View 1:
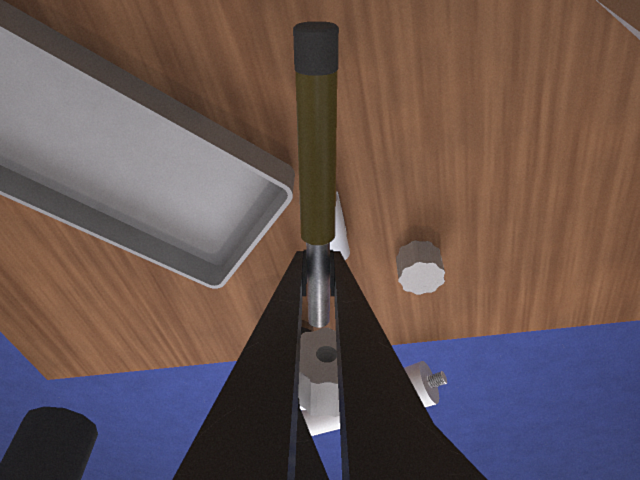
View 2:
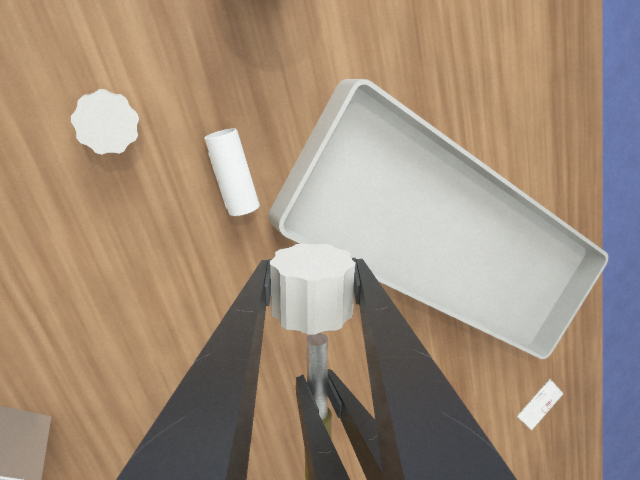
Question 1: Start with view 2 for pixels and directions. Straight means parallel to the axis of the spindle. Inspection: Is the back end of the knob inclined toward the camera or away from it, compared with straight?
The back end is inclined 2.5° away from the camera.
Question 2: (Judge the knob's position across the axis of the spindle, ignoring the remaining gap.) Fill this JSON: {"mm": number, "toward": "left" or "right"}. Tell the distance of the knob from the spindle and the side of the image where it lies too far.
{"mm": 2, "toward": "left"}
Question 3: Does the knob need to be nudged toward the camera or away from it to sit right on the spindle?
Away from it
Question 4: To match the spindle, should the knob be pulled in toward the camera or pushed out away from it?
Pushed out
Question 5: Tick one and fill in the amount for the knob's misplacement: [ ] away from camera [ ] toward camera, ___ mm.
Toward camera, 4 mm
